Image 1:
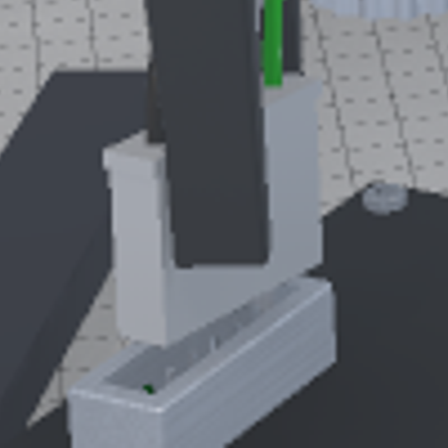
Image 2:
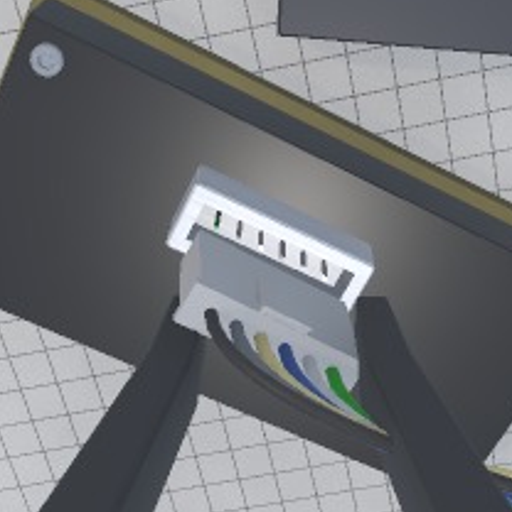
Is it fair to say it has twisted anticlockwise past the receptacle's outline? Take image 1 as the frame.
No

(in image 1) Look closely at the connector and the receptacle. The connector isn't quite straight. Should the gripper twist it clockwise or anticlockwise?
anticlockwise

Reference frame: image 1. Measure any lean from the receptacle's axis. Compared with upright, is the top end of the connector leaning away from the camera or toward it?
away

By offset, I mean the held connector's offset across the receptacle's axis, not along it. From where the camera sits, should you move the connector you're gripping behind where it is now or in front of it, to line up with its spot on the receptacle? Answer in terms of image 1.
Behind

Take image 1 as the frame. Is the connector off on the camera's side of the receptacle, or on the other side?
the camera's side

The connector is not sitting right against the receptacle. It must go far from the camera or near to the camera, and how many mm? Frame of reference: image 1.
Far from the camera, by 1.6 mm.

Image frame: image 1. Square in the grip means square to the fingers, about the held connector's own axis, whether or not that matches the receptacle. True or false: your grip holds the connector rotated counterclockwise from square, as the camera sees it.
False

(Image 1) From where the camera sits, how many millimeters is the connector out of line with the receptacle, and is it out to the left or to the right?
2.4 mm, to the right
